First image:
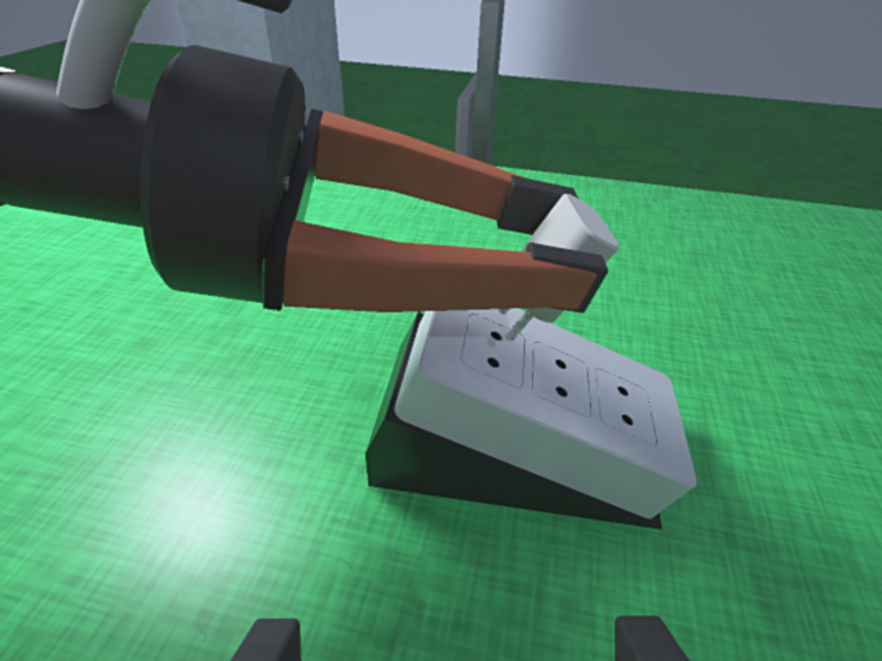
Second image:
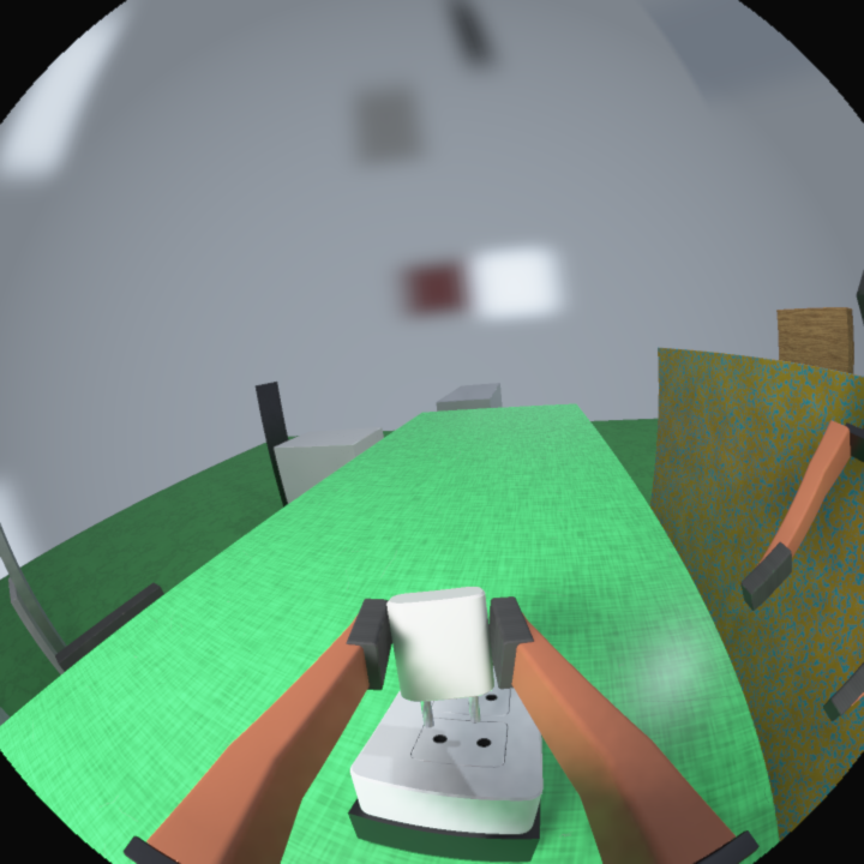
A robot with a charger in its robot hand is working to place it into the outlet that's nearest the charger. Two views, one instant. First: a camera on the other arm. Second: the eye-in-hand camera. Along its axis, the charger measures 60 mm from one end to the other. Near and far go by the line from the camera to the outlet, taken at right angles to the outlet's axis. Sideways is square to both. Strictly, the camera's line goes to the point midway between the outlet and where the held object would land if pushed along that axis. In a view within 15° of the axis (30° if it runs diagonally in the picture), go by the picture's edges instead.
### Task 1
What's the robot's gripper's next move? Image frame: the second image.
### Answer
Tilt the charger's rear end 5° right and 8° closer to the camera, pivoting on its tip. Turn it 13° clockwise, as seen from its rear end. Move the charger 3.8 mm right and 0.6 mm farther from the camera. Then push it straight in.
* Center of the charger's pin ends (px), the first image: (505, 324)
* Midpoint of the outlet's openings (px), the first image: (494, 348)
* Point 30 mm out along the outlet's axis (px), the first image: (526, 302)
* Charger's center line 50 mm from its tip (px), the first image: (575, 238)
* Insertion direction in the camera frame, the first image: [-0.39, 0.68, 0.62]
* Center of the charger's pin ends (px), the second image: (452, 724)
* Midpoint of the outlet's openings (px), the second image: (461, 741)
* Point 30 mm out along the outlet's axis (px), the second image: (461, 692)
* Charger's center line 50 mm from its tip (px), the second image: (438, 620)
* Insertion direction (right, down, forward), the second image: [0.04, 0.99, -0.11]
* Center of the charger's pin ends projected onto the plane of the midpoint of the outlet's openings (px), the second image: (452, 742)
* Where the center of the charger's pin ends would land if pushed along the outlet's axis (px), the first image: (493, 342)
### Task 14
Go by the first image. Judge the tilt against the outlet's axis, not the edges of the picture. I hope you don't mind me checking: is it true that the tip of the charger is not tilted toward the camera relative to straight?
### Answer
No
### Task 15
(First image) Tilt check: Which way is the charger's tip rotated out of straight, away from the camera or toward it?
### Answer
The tip is rotated 8° toward the camera.
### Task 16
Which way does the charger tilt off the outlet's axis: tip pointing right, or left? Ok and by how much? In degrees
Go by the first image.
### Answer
Left, 5°
